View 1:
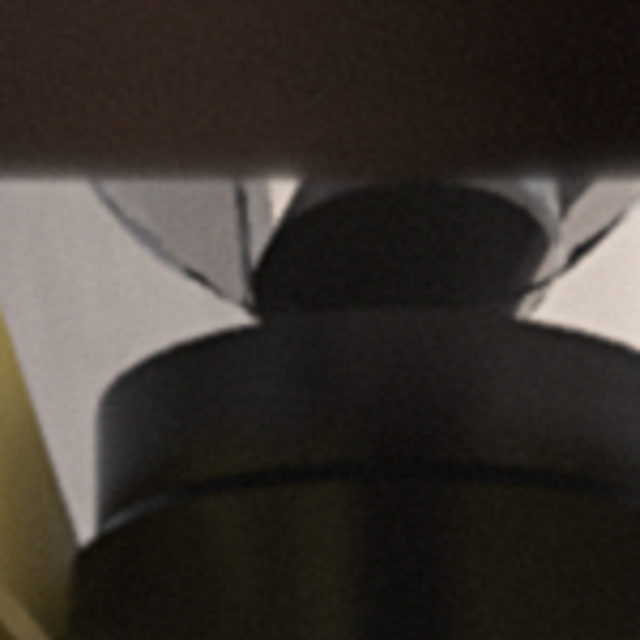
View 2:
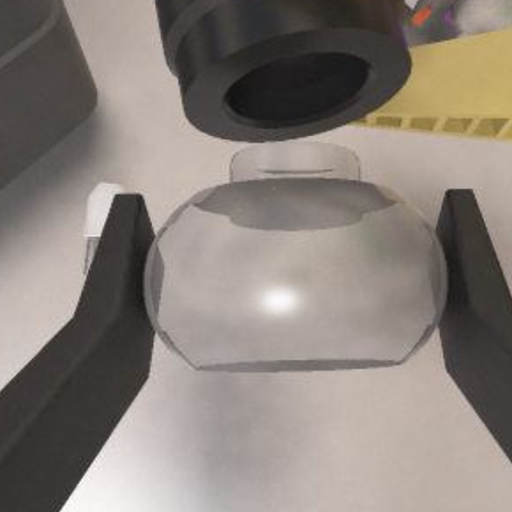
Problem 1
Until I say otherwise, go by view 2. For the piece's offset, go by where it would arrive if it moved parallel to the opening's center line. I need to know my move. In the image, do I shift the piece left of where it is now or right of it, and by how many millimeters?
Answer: Right of it, 3 mm
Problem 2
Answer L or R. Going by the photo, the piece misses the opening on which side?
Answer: L
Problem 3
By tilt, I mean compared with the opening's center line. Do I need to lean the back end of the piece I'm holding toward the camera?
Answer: Yes.
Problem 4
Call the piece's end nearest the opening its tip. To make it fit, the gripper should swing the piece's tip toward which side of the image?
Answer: Left
